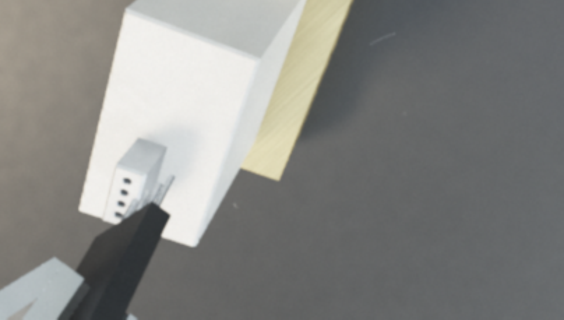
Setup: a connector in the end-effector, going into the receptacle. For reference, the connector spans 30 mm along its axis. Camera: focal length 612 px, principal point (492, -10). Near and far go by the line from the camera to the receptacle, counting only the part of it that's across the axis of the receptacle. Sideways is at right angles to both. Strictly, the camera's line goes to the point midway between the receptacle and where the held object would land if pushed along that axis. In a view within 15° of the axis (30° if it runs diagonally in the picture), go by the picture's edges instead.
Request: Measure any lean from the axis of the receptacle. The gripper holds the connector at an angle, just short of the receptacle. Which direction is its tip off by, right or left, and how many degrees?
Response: Left, 6 degrees
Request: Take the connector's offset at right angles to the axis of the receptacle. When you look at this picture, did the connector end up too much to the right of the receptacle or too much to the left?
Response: right
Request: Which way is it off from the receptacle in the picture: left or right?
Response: Right
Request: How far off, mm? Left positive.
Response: -3 mm
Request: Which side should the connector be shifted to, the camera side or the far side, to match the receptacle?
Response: The far side, 7 mm.
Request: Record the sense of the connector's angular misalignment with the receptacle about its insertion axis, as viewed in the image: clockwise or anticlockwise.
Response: clockwise
